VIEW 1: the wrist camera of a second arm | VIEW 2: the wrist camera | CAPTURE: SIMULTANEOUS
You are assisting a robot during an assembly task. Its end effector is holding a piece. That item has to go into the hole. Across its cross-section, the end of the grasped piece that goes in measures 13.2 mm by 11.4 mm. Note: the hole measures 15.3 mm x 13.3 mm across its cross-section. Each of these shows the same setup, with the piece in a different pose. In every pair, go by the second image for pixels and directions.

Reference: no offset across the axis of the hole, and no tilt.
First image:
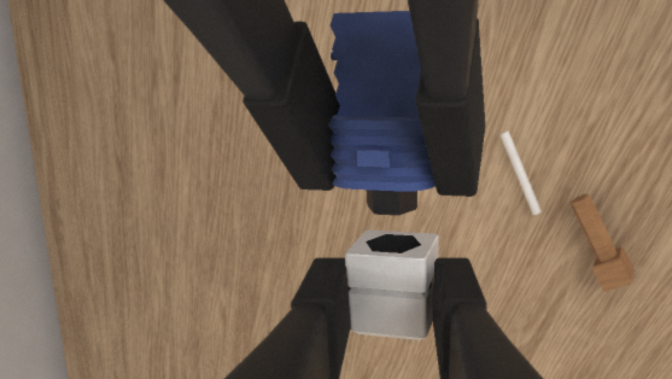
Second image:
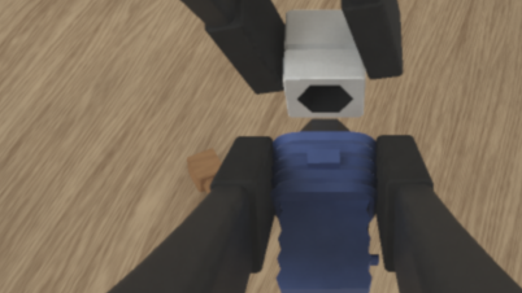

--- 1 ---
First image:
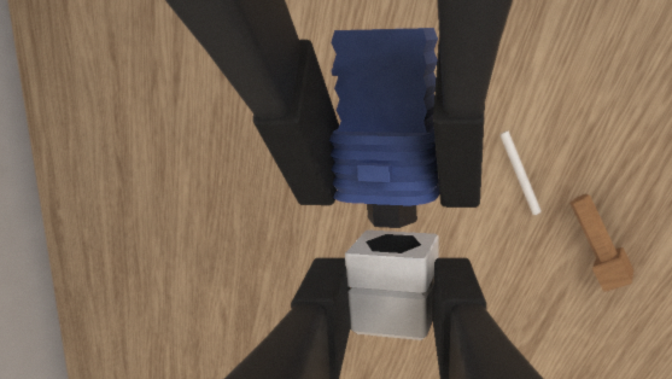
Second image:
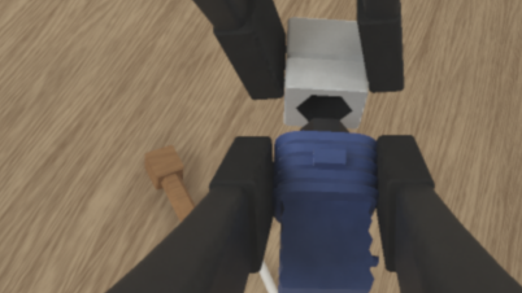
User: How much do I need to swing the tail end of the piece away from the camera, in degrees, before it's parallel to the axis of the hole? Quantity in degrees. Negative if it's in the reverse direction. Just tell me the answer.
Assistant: 0
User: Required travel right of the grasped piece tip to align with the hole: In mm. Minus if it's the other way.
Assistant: 0
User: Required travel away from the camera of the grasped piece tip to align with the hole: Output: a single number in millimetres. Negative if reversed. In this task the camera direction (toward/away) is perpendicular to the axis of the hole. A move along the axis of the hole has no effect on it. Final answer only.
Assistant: 0
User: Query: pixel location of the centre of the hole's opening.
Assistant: (324,109)
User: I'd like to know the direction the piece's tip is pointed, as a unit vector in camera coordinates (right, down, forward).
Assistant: [-0.01, -0.90, 0.43]

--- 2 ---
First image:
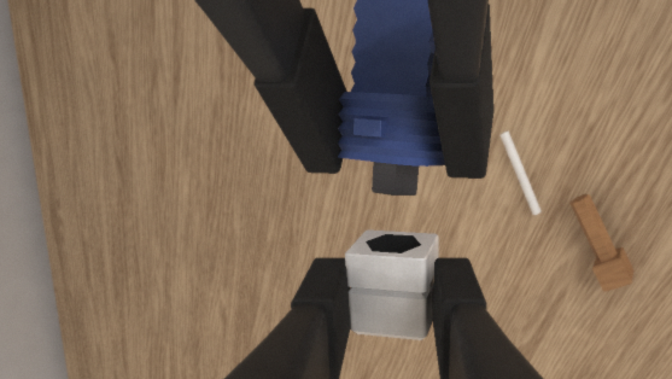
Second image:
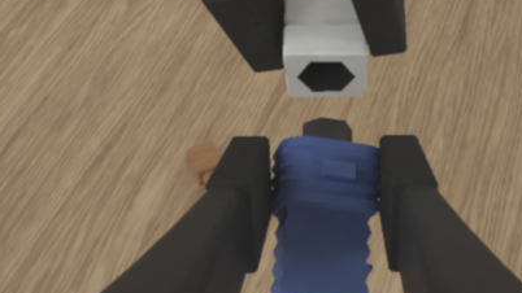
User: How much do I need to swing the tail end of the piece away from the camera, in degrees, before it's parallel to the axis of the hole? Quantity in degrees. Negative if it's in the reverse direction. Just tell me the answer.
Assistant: -10
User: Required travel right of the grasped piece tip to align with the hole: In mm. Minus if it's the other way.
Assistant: -1
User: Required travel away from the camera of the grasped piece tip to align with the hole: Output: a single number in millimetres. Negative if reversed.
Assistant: -4
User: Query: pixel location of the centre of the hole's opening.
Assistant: (326,77)
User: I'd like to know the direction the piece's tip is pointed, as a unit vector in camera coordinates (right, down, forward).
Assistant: [0.05, -0.96, 0.27]

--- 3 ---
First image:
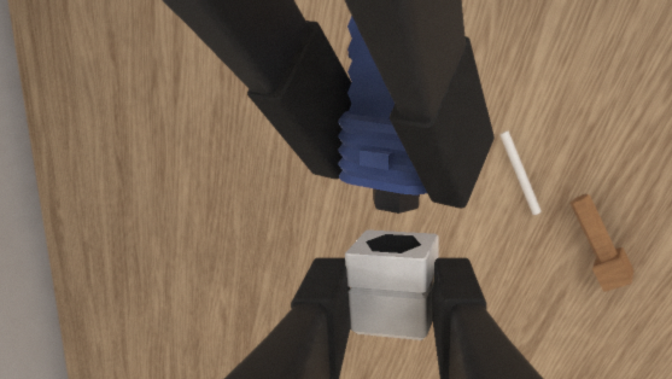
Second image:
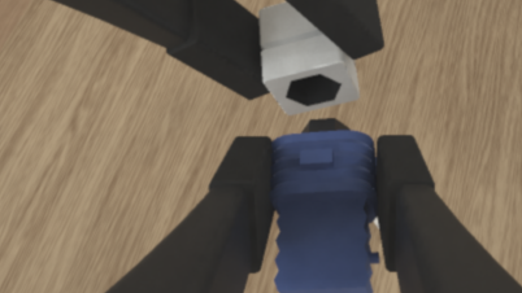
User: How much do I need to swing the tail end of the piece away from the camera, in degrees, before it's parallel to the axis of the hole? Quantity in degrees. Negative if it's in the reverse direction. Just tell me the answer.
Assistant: 2
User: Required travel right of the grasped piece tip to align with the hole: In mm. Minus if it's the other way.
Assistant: -2
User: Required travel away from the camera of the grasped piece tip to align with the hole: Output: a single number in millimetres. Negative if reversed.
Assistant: -6
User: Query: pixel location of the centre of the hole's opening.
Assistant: (313,90)
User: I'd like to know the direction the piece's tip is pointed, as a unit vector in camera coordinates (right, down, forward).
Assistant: [-0.01, -0.90, 0.43]

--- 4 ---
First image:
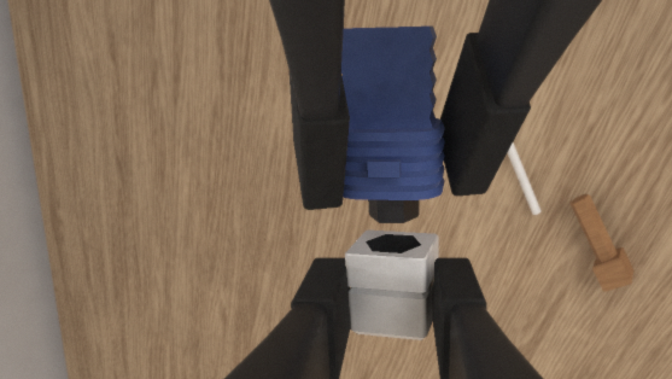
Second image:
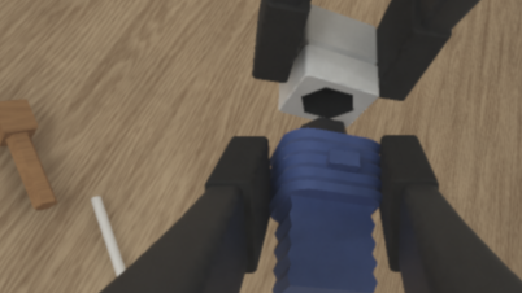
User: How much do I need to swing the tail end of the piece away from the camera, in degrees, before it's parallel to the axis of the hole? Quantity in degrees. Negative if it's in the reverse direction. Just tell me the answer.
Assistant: 0
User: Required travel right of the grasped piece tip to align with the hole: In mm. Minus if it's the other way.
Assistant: 1
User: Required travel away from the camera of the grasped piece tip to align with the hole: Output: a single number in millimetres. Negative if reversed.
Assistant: -2
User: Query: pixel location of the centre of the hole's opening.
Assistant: (327,103)
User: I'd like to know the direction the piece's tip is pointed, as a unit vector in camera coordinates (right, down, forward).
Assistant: [-0.01, -0.90, 0.43]
